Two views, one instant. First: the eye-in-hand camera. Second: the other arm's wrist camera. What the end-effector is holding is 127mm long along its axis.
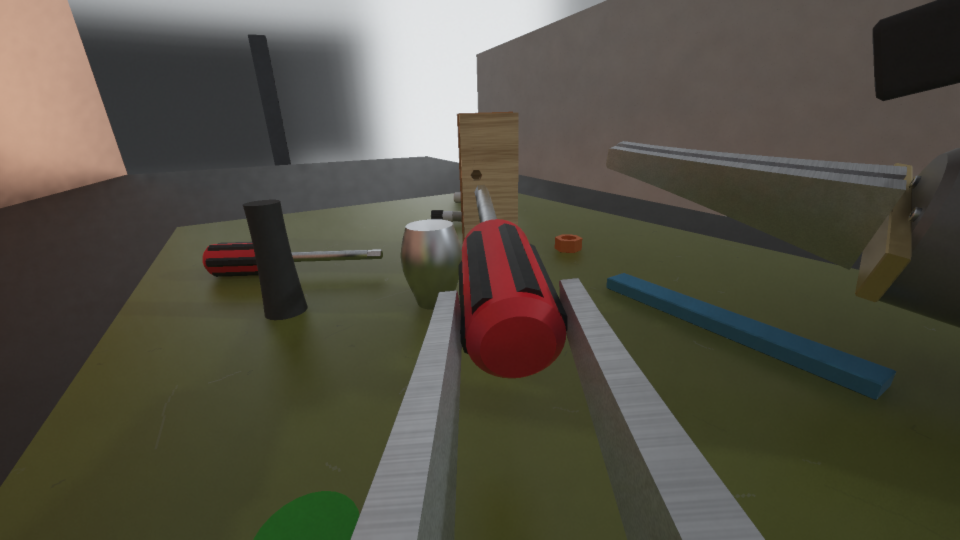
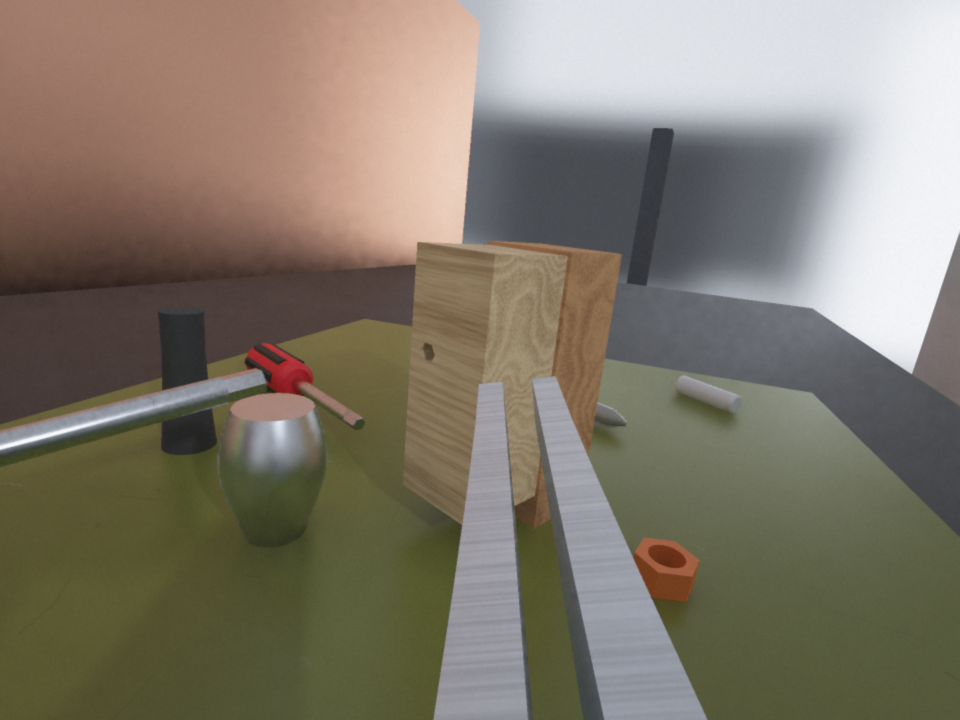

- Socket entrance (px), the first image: (476, 175)
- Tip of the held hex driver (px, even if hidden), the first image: (481, 190)
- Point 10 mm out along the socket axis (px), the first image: (477, 177)
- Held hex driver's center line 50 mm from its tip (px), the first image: (489, 225)
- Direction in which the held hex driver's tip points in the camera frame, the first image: [-0.06, -0.46, 0.89]
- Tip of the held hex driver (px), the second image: (262, 380)
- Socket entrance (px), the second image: (427, 353)
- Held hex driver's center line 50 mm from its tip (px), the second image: (20, 443)
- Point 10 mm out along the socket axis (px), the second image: (404, 356)
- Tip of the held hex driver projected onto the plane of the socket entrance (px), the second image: (427, 355)
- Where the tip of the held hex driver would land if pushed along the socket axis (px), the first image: (476, 176)

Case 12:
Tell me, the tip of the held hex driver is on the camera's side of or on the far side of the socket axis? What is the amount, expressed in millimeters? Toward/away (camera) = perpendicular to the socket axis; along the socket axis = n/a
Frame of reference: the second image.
0 mm

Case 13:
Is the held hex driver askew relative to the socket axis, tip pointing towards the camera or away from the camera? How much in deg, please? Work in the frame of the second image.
Towards, 2 degrees

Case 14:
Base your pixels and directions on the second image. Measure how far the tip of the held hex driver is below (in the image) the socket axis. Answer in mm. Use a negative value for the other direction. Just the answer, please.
1

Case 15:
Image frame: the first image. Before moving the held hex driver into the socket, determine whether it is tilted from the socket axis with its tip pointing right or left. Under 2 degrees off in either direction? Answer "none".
none
